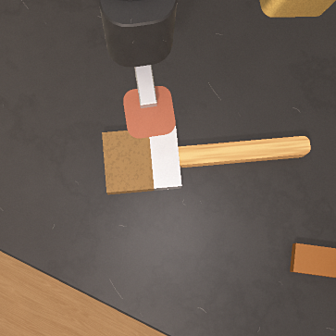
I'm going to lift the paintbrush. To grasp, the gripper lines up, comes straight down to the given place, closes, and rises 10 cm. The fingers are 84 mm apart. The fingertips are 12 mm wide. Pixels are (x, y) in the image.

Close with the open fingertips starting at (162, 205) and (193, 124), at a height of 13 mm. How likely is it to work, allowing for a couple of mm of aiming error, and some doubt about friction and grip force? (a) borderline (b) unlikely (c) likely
a
